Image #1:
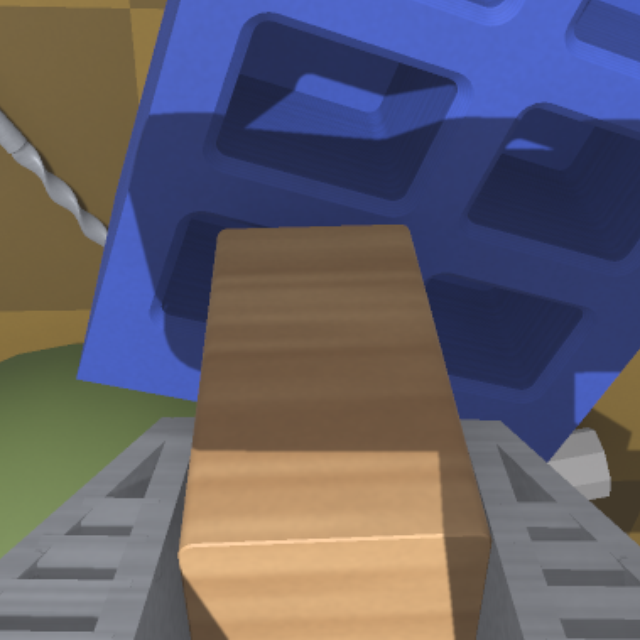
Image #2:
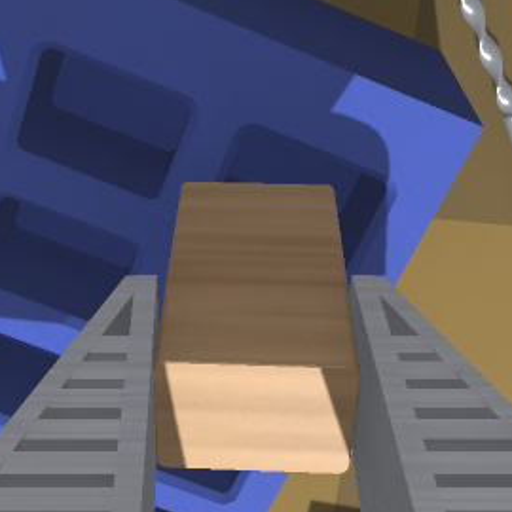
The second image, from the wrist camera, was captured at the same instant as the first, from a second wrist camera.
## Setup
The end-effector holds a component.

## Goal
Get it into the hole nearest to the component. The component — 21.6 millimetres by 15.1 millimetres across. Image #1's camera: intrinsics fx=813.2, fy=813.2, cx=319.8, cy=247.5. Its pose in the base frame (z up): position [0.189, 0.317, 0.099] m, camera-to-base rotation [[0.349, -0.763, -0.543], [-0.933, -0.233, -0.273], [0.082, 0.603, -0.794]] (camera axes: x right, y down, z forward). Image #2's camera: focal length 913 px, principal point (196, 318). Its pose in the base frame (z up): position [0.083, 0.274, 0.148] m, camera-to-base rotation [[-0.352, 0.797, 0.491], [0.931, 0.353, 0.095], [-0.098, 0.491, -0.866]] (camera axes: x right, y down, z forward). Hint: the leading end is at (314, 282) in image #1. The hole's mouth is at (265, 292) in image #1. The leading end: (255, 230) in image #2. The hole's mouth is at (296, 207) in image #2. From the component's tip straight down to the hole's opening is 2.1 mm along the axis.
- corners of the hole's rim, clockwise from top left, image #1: (192, 218), (375, 263), (328, 356), (157, 320)
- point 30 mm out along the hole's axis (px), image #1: (275, 506)
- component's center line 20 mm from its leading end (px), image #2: (255, 306)
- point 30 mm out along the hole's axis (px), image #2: (296, 306)
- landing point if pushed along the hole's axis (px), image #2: (256, 224)
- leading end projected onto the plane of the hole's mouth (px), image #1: (313, 270)
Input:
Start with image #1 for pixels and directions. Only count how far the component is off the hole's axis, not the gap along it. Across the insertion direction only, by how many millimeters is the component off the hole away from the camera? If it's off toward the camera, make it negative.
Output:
-2.7 mm
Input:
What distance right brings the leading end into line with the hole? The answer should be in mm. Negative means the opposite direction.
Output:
-5.9
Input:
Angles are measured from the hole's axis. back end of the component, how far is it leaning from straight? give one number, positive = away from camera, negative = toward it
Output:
-5.2°
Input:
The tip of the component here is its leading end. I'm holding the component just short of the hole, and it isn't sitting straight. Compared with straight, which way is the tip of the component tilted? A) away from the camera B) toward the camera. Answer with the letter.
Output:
A
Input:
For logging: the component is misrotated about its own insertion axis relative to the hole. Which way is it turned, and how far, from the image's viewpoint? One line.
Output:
counterclockwise 20.5 degrees
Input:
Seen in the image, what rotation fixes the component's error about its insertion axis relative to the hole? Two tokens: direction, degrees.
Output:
clockwise 20.5
